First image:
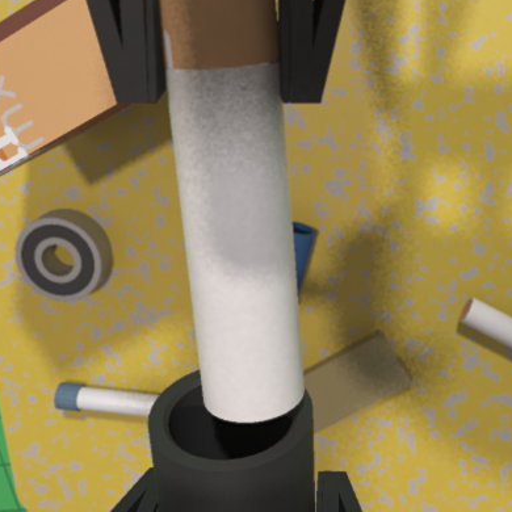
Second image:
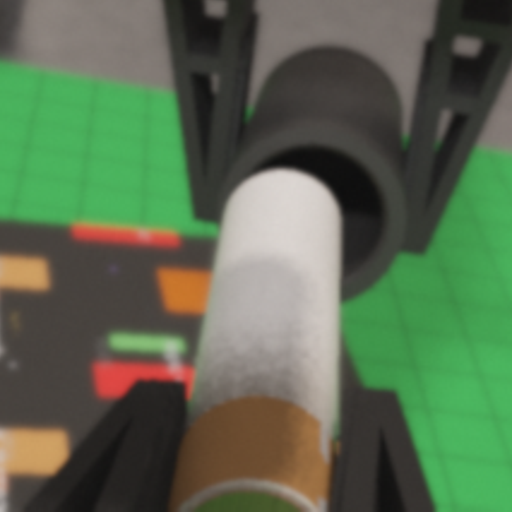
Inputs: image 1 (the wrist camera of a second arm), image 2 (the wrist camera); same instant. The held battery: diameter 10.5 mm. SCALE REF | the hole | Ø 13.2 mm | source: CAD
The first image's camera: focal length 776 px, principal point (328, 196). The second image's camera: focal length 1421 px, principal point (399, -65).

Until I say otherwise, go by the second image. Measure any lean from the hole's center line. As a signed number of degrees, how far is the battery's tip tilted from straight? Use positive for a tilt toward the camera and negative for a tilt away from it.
+6.5°
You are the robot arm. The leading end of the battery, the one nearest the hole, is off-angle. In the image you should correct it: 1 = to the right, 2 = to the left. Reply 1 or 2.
1
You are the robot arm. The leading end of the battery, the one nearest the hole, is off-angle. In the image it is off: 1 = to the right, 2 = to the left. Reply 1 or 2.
2
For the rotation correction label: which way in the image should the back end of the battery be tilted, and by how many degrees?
Left, 3.1°
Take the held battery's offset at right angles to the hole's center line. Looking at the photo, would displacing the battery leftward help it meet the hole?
No
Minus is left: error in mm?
-2.5 mm
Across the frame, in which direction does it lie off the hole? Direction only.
left
